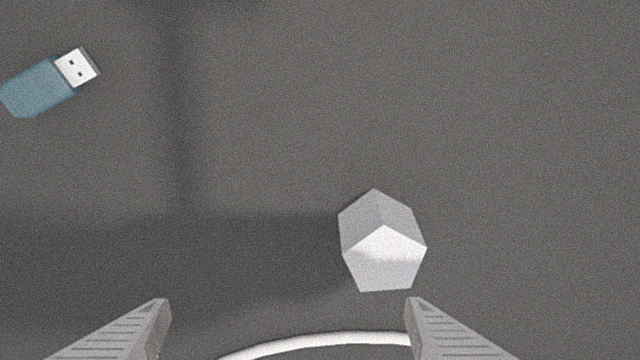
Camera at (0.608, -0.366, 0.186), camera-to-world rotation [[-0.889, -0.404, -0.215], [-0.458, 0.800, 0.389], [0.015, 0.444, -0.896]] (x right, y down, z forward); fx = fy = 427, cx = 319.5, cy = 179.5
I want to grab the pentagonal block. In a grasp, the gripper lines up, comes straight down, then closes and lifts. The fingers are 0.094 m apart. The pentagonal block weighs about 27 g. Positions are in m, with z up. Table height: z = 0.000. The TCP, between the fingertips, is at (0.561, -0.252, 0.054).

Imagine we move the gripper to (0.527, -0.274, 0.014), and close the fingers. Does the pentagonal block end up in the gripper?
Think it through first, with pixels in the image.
Open fingertips: (279, 241) and (473, 240)
Their height above the table: 0.014 m
Way in: clear.
The fingers overlap it by 0.020 m from their tips.
Width at the pads: 0.034 m
Once gripped, the pads press on it about 15° from head-on.
Weight: about 27 g
Center of mass: (379, 240), 0.003 m horizontally from the middle of where it's gripped
The pads can hold that.
Answer: Yes
